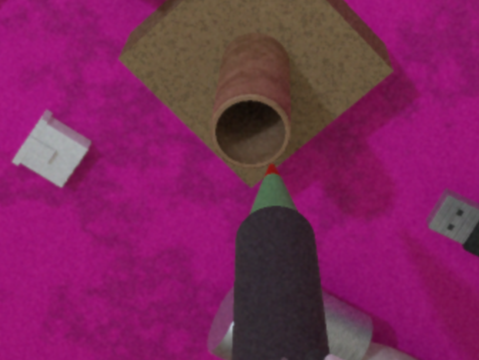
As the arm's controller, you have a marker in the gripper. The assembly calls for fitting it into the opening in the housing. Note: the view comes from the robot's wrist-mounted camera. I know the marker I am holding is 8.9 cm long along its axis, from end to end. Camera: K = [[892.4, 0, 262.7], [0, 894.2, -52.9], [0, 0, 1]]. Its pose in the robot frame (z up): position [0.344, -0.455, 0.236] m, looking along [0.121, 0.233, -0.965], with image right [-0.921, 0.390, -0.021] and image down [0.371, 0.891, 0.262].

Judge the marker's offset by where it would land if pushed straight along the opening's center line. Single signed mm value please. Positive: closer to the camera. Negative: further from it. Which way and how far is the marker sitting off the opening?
-2.5
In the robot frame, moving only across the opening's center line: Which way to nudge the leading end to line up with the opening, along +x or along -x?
+x
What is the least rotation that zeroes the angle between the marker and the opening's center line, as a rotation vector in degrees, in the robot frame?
[-1, 2, 0]
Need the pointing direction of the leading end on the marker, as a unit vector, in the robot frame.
[0.04, 0.01, -1.00]
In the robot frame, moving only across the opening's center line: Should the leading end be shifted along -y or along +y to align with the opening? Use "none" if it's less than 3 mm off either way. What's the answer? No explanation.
-y
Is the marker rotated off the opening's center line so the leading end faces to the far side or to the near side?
Far side
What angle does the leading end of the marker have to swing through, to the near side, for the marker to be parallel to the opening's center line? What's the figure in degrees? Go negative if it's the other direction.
2
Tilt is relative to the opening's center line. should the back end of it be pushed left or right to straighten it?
left
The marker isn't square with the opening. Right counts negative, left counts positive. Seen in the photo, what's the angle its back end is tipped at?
-2°
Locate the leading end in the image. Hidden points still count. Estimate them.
(272, 166)
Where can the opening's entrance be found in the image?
(250, 132)
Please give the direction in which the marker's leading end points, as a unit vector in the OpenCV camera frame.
[-0.01, -0.23, 0.97]
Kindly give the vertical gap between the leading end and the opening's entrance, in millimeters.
9.9
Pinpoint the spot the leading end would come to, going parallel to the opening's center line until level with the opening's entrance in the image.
(272, 144)
